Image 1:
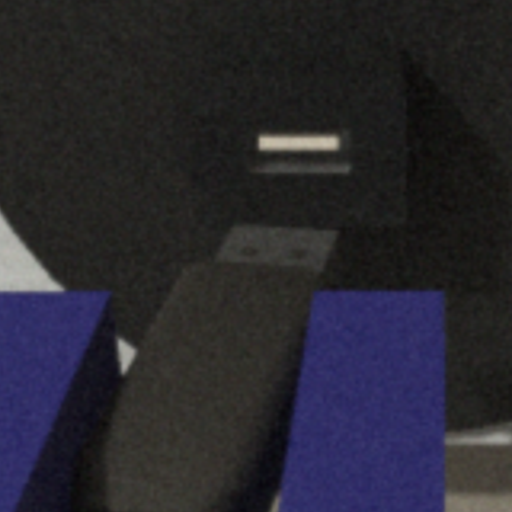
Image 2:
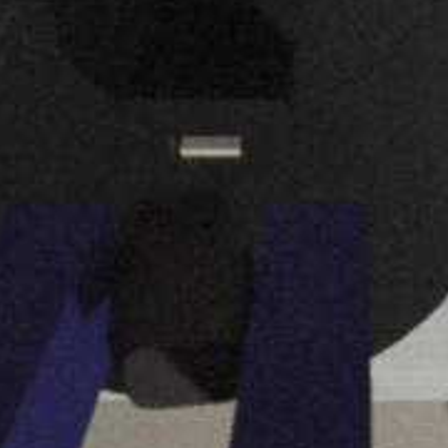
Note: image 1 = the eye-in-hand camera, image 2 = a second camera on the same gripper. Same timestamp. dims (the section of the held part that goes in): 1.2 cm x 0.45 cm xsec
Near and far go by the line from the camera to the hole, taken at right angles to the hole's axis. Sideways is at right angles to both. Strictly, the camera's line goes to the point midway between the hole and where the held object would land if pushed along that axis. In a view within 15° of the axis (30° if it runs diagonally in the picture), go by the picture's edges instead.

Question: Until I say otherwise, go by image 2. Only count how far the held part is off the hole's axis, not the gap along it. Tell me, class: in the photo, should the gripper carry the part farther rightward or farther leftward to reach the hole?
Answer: It should carry it farther rightward.
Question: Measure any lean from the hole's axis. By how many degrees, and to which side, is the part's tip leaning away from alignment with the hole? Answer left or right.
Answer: 5 degrees, left
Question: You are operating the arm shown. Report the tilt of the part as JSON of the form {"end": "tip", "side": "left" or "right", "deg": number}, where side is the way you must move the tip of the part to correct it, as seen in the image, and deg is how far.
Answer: {"end": "tip", "side": "right", "deg": 5}
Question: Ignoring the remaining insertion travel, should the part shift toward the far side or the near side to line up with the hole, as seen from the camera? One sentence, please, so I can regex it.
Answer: It should shift toward the far side.
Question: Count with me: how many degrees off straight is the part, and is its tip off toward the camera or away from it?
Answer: 15 degrees, away from the camera.
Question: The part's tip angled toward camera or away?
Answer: away
